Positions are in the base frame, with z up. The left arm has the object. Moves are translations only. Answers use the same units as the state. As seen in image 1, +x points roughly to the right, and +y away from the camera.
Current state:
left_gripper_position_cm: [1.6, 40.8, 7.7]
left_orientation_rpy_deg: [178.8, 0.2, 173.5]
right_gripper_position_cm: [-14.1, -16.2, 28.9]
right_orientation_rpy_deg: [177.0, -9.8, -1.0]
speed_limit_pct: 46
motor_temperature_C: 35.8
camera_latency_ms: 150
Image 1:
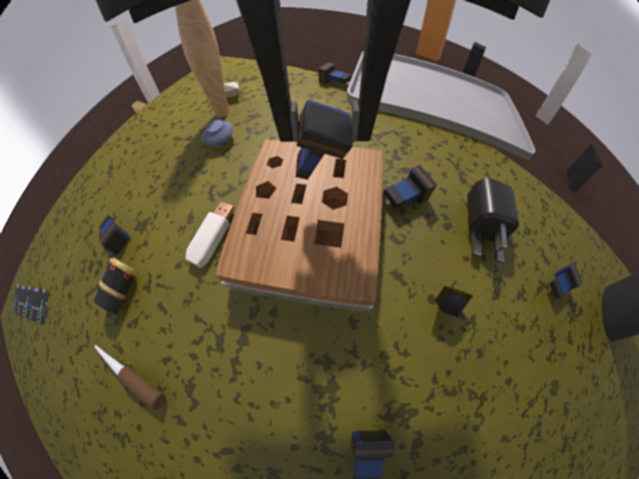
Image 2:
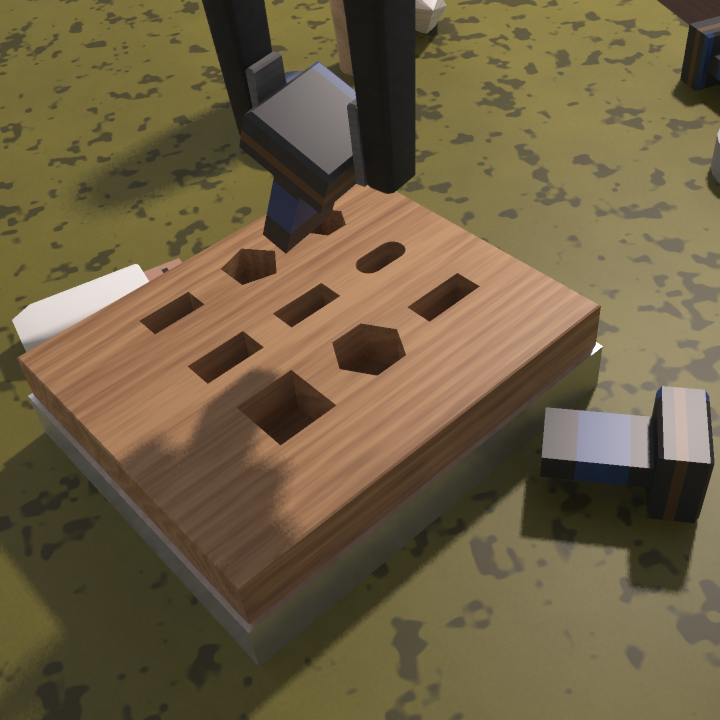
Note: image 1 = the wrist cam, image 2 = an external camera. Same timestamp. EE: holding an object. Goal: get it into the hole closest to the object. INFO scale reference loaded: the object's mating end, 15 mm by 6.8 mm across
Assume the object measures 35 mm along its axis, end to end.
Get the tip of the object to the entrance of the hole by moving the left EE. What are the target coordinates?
[1.2, 41.2, 4.9]
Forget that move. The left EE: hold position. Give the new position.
[1.6, 40.8, 7.7]
